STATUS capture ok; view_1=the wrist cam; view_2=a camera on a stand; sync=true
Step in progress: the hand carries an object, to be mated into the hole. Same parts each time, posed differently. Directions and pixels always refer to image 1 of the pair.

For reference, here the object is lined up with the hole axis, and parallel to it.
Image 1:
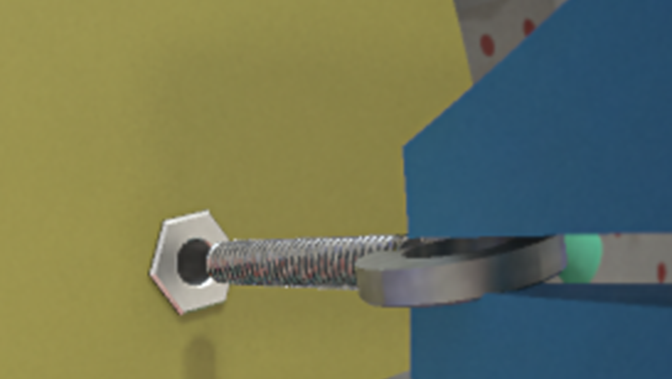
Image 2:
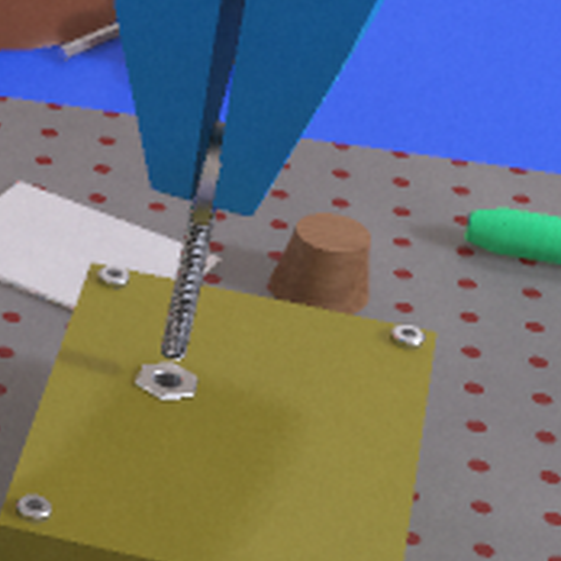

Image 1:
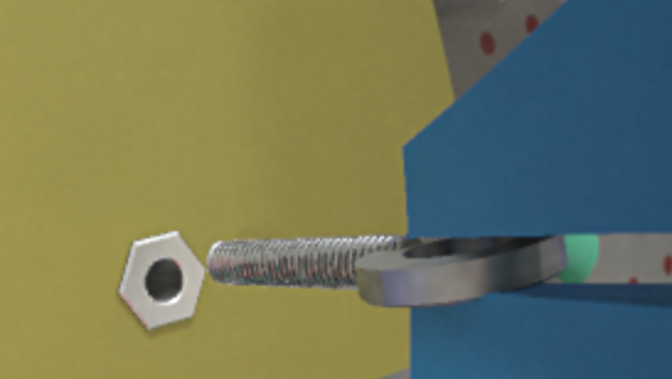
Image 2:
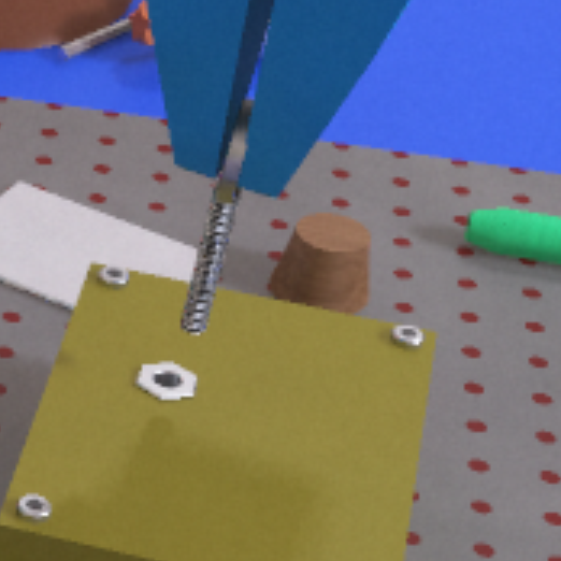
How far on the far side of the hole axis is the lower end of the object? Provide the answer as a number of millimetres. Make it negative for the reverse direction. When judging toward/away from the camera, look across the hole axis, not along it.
+1

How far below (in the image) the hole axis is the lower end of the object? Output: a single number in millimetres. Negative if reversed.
-3

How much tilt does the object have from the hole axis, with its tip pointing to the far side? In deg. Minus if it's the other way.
-3

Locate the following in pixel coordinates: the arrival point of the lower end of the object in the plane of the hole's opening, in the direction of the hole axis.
x=172, y=257

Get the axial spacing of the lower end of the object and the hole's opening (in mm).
14

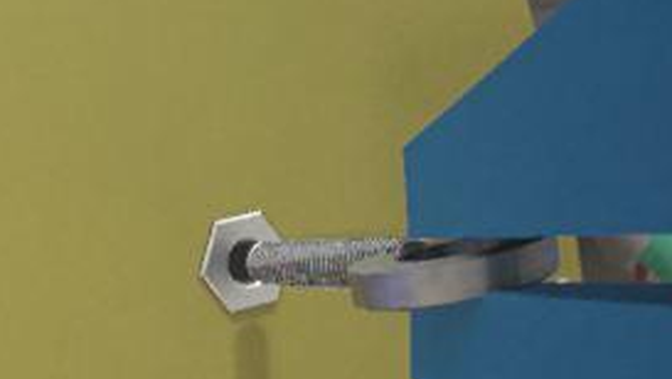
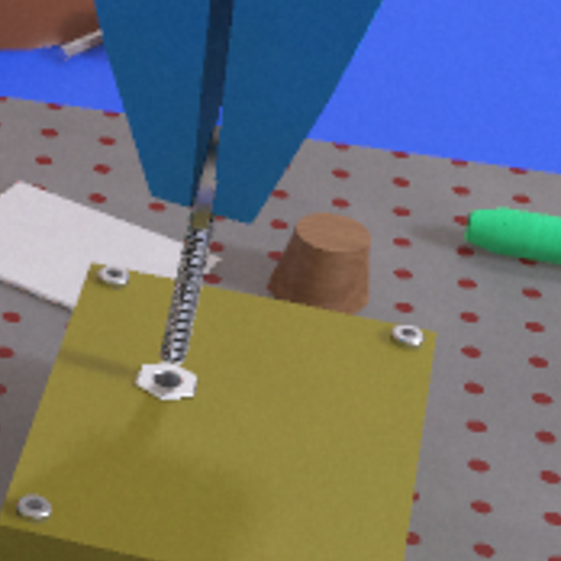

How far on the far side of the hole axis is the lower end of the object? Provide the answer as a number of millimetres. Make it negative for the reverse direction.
0

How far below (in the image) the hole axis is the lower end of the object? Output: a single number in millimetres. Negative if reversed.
0

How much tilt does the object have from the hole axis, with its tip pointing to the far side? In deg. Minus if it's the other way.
0

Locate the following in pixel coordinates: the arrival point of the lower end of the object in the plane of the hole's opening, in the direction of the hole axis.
x=247, y=261

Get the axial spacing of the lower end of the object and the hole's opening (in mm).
5
